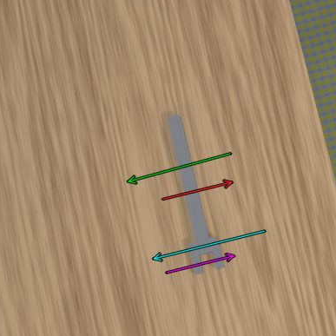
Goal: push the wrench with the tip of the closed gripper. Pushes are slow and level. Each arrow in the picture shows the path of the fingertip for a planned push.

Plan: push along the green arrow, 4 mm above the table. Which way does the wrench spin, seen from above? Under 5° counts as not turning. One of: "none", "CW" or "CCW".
CCW

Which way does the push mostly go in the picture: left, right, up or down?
left

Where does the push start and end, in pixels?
From (230, 153) to (128, 181)
